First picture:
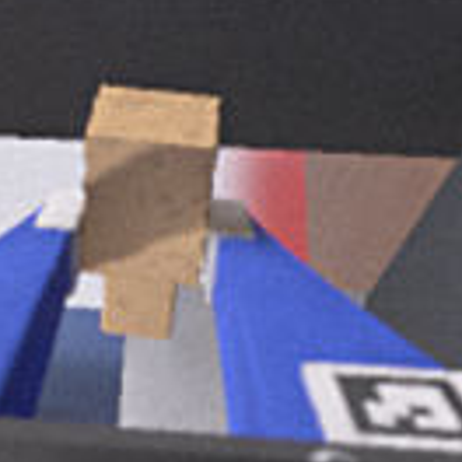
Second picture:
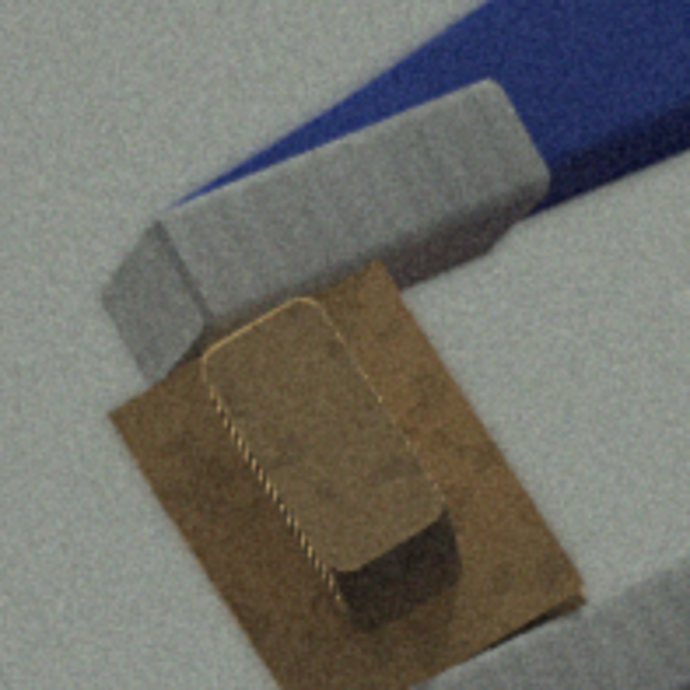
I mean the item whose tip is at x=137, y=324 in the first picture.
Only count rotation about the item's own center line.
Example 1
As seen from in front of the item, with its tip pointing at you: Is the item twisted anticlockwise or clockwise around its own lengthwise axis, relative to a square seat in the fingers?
anticlockwise
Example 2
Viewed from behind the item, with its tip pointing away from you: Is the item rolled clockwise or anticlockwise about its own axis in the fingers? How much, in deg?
3.7° clockwise
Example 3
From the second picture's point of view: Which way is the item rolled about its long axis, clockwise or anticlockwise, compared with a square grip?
anticlockwise
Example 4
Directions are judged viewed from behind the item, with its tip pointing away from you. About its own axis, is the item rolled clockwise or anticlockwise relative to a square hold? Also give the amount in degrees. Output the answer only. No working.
3.7° clockwise
